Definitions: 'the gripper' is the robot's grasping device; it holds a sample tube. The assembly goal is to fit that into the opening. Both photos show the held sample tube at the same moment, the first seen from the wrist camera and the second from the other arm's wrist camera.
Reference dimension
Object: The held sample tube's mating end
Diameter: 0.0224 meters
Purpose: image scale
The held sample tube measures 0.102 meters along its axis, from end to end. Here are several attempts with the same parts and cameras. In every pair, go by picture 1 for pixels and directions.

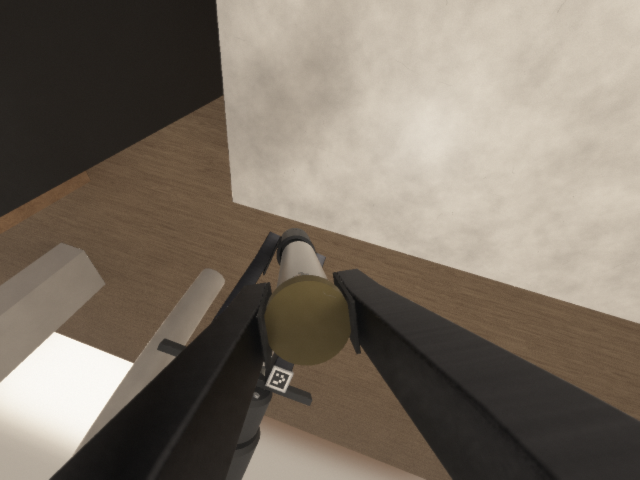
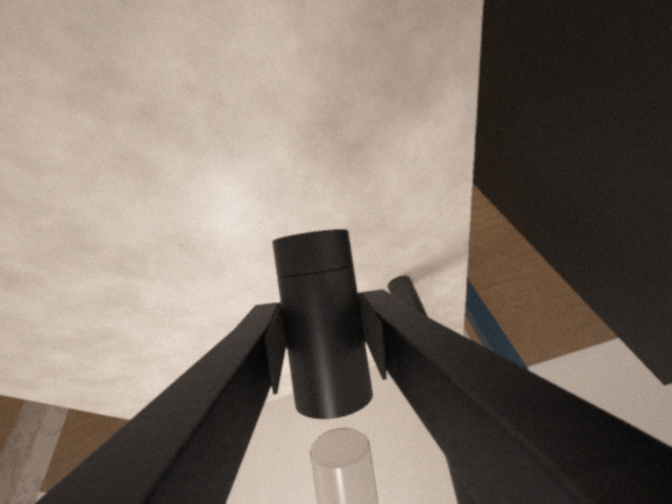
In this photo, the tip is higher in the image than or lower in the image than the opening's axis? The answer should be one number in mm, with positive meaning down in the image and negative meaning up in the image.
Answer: -2
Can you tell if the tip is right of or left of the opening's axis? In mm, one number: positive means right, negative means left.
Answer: +1
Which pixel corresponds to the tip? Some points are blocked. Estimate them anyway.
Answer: x=298, y=257
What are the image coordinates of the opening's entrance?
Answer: x=296, y=254

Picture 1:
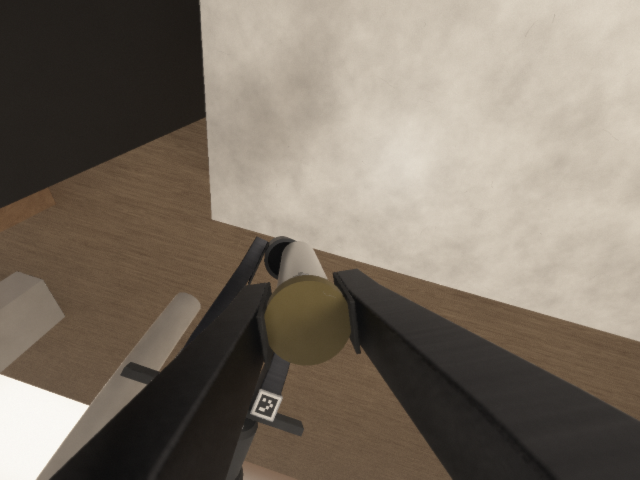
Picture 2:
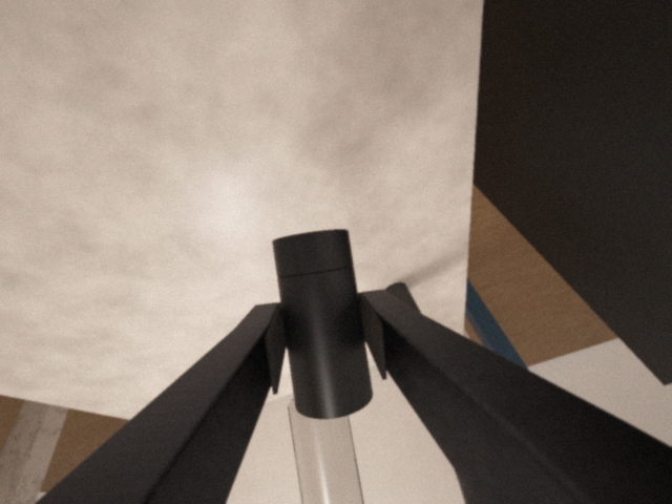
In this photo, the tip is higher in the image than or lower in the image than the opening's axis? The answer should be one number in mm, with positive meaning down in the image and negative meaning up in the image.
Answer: -2
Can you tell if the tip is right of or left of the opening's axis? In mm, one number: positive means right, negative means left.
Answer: +8
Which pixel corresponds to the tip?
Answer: x=298, y=257
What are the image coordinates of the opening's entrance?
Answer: x=286, y=259

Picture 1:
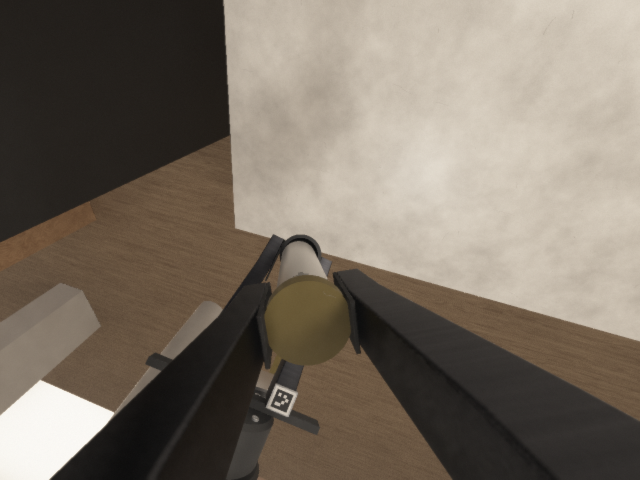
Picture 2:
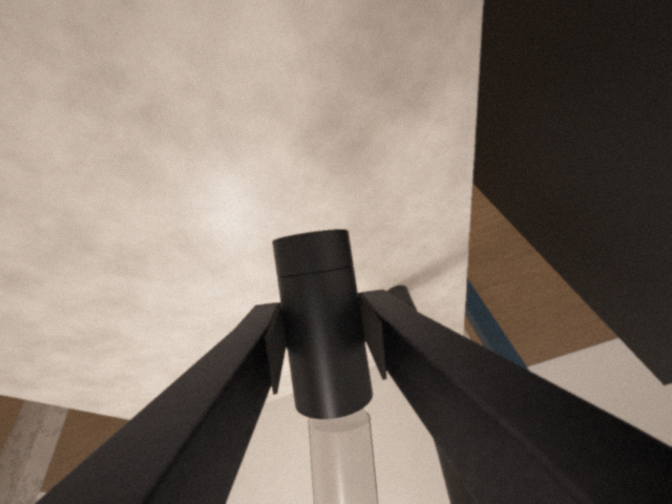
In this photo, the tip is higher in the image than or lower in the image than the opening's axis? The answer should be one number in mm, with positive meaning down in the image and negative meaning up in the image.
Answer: +1
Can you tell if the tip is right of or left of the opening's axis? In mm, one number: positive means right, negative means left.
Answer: -2
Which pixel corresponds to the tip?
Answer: x=298, y=257
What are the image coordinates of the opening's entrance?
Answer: x=300, y=255
